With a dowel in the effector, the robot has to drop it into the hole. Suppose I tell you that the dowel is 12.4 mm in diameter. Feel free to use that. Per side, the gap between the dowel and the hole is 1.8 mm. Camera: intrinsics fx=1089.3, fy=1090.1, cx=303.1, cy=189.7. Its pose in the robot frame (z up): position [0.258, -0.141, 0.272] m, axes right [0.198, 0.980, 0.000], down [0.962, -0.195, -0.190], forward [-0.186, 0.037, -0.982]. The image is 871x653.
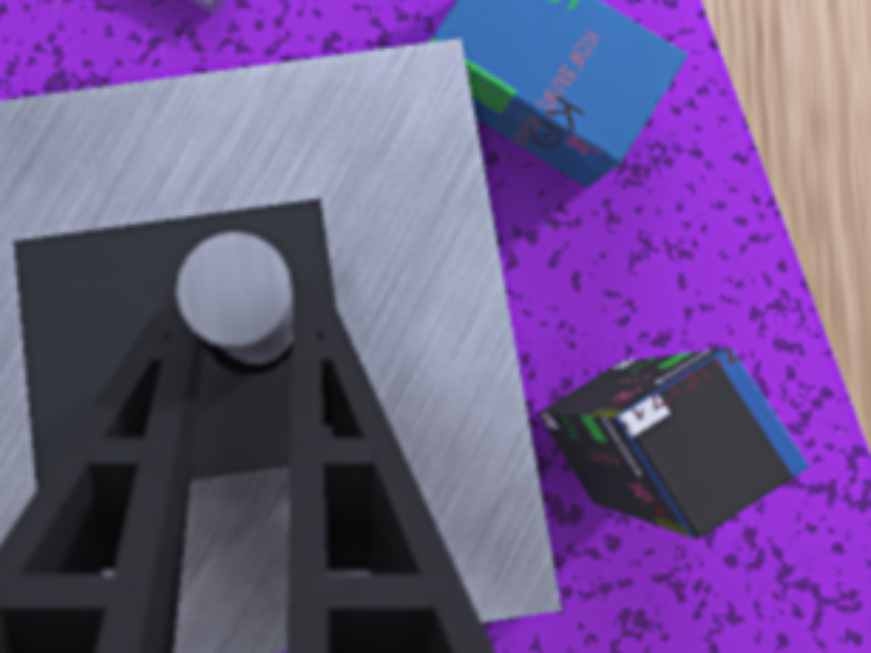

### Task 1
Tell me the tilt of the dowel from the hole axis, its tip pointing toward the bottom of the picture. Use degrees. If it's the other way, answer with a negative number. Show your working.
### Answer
Tip at [256, 324]
50 mm back along its center line: [238, 295]
If it were straight, that would be at [238, 295]
The difference has a component of 0.0 px toward the bottom of the picture
At about 8.59 px/mm, that's 0.0 / 8.59 = 0.0 mm
Its tail end leans asin(0.0 / 50) = 0° that way
So: 0
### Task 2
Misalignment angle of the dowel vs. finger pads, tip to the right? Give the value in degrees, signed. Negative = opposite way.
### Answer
0
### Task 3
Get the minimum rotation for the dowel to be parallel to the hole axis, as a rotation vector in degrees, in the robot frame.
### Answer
[0, 0, 0]
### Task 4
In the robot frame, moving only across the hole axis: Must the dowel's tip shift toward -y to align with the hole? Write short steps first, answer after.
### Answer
Move to the right ≈ -1.3 mm, along [0.20, 0.98, 0.00]
Move toward the bottom of the picture ≈ 0.0 mm, along [0.98, -0.20, 0.00]
y: -1.3 × 0.98 + 0.0 × -0.2 = -1.3 mm
So: yes
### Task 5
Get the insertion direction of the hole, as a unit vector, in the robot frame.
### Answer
[0.00, 0.00, -1.00]
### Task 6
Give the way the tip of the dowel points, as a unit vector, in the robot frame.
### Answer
[0.00, 0.00, -1.00]
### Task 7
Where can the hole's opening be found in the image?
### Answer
[249, 325]
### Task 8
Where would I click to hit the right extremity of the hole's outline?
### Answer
[297, 325]
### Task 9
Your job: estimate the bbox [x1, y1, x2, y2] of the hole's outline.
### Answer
[200, 277, 297, 375]
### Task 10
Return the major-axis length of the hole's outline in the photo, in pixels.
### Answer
98 px
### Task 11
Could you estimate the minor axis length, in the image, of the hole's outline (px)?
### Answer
96 px
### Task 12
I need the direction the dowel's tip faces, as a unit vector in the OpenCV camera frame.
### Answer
[0.00, 0.19, 0.98]
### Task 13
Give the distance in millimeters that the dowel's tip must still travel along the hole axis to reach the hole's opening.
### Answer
Hard to tell when looking along the axis: probably 0 to 7 mm. A look from the side would settle it.
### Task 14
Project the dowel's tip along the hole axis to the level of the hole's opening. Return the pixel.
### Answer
[257, 325]
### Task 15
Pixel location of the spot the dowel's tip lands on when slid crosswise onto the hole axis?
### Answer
[248, 325]
